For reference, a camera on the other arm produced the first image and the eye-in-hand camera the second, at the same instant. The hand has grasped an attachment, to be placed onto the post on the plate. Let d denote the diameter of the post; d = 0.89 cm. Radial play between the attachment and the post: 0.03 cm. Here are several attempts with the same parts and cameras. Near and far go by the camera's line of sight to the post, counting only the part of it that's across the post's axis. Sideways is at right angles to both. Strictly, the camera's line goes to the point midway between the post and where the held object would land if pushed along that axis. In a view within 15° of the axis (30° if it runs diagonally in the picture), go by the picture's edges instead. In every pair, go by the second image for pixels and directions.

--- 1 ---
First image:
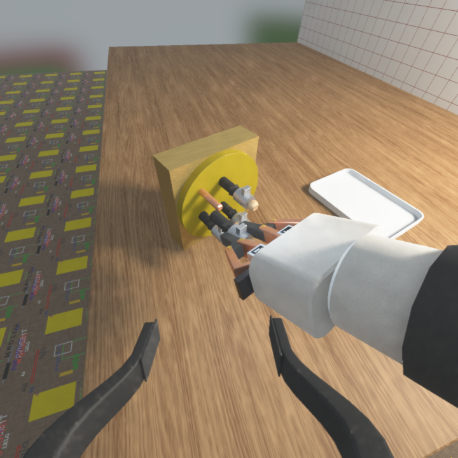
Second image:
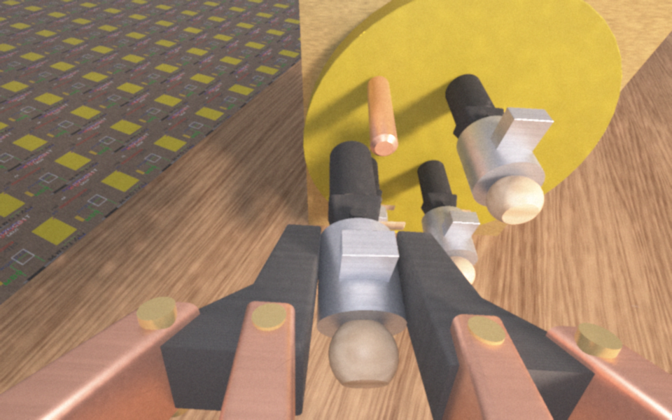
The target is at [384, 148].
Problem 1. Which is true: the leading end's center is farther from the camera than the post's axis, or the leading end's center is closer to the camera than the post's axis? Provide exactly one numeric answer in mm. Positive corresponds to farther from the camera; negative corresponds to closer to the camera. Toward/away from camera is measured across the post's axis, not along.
2.3
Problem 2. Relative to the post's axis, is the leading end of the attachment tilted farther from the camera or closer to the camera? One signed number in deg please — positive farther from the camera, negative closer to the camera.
1
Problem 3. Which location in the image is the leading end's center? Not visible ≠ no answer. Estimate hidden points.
[350, 157]

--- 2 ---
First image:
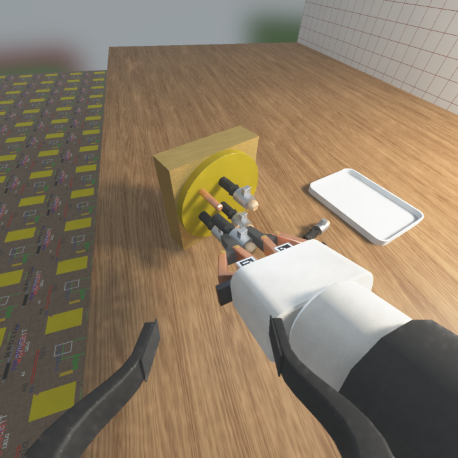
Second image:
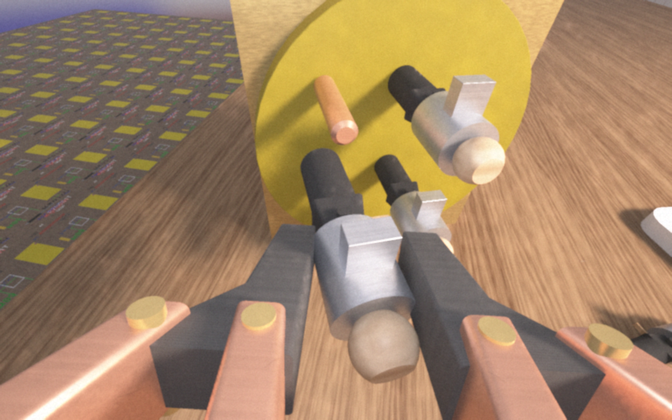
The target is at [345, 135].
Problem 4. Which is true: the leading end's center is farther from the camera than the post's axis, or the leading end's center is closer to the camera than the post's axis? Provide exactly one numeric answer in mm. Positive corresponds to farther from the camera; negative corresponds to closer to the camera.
7.2
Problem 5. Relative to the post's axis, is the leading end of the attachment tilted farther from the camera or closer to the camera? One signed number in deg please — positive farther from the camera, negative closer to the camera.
-1
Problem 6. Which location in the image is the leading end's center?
[320, 165]

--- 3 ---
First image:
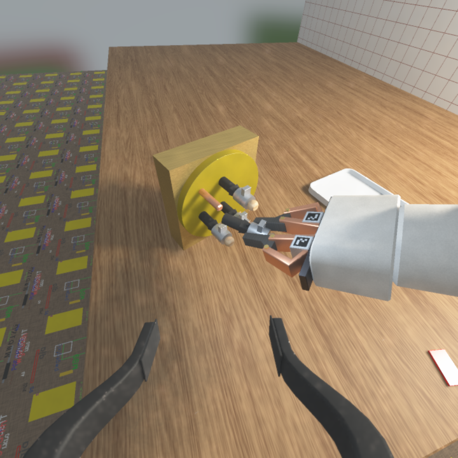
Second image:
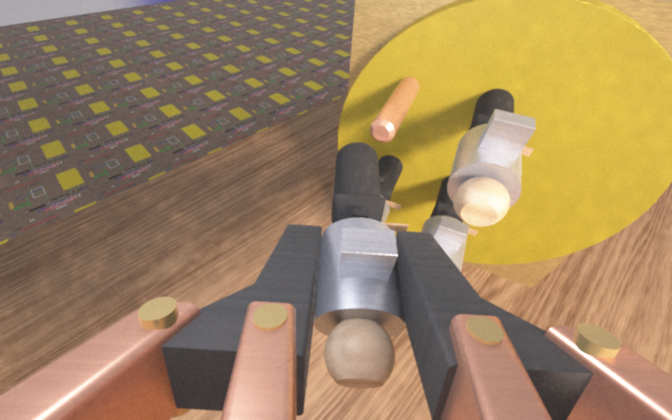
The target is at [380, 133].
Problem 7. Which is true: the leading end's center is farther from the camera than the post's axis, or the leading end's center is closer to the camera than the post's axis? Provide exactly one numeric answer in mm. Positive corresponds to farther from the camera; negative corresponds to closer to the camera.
5.1
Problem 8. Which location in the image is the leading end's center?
[356, 159]

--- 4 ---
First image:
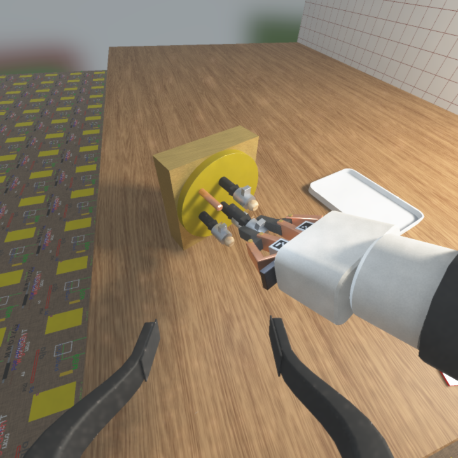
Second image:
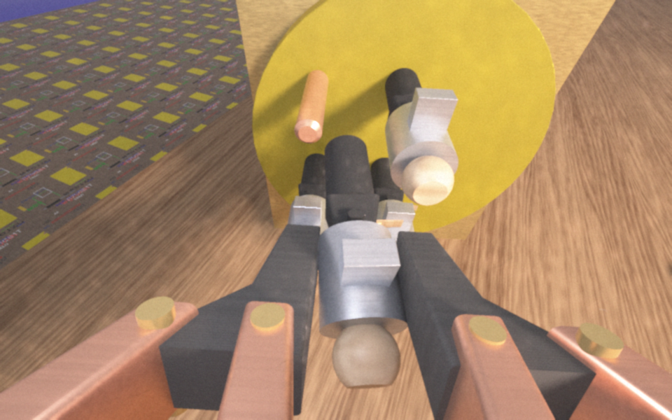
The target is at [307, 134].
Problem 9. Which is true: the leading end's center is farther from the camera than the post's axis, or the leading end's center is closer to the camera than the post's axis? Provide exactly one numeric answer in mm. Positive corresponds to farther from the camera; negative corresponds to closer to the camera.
2.9
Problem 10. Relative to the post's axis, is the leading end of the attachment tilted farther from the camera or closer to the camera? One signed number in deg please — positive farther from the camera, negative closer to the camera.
-6
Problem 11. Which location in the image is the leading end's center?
[345, 151]

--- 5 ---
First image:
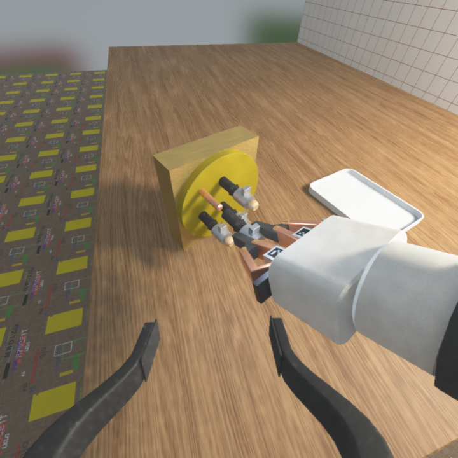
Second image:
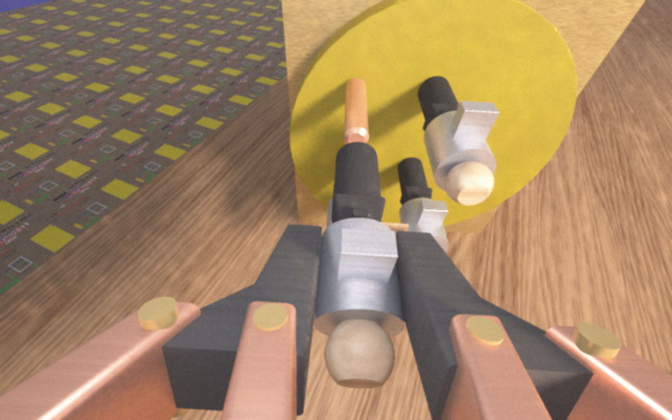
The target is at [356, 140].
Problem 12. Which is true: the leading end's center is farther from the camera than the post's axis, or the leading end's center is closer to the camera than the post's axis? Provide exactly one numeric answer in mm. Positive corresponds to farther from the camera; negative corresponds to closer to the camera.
0.0
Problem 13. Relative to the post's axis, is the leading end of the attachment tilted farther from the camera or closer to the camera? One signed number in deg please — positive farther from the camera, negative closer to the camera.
0
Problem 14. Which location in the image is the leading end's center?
[356, 158]

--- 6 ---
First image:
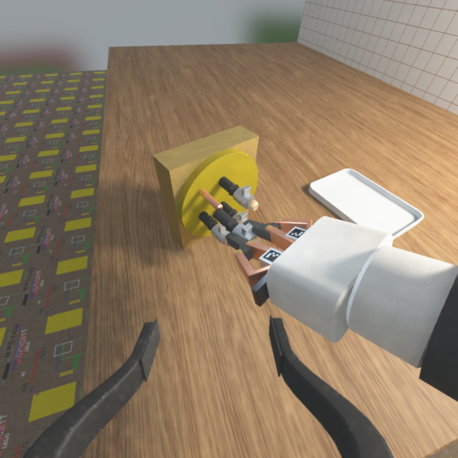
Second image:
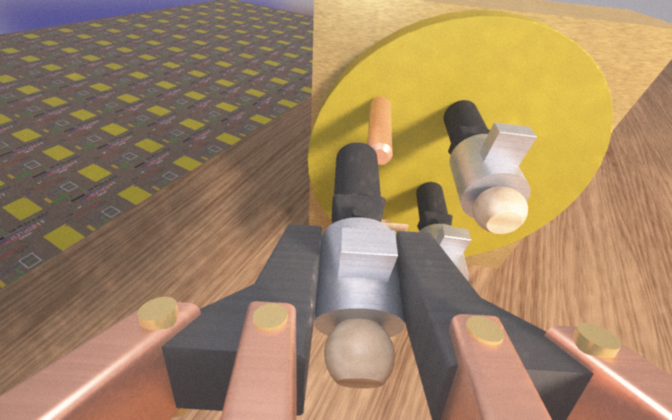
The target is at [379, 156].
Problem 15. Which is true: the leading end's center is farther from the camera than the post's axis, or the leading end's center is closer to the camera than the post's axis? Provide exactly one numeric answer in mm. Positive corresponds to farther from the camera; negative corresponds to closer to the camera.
-0.8
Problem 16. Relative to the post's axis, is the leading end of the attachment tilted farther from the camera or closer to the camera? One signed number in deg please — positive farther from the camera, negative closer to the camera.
-5
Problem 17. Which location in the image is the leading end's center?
[356, 159]
